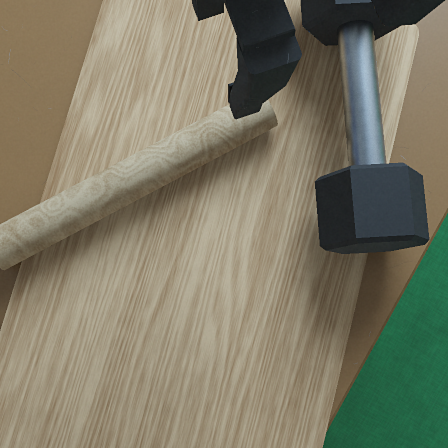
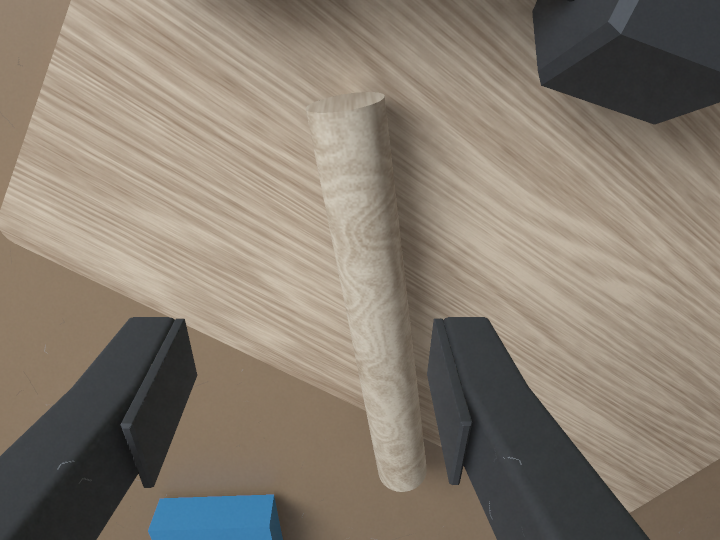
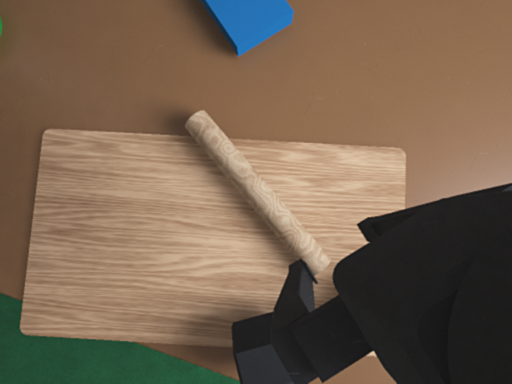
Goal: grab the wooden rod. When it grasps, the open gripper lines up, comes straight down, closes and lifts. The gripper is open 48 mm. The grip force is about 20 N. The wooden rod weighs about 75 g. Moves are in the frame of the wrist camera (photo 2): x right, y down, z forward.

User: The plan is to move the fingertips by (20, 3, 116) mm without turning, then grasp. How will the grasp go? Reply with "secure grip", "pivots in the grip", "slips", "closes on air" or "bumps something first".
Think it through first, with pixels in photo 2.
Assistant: Open fingertips: (328, 310) and (434, 310)
Their height above the table: 13 mm
Way in: clear.
The fingers overlap it by 15 mm from their tips.
Width at the pads: 30 mm
Once gripped, the pads press on it about 10° from head-on.
Weight: about 75 g
Center of mass: (380, 330), 11 mm horizontally from the middle of where it's gripped
The pads can hold that.
Answer: secure grip

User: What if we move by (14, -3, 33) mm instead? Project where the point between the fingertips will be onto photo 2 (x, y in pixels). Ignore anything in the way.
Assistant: (375, 314)

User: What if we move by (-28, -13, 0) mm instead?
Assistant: (175, 282)
